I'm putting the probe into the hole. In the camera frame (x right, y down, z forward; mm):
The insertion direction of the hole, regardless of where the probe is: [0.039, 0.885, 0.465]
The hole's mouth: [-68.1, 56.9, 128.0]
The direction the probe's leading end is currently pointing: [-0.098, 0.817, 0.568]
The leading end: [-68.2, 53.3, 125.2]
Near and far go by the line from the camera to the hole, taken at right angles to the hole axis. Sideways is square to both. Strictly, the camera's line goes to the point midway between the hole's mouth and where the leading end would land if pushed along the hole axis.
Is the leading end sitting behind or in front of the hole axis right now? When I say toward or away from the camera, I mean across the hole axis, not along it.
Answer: in front
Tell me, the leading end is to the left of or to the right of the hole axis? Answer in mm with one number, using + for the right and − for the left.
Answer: 0
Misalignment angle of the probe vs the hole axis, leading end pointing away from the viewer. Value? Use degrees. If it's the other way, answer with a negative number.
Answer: 10
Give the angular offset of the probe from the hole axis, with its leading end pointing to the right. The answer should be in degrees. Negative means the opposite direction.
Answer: -1
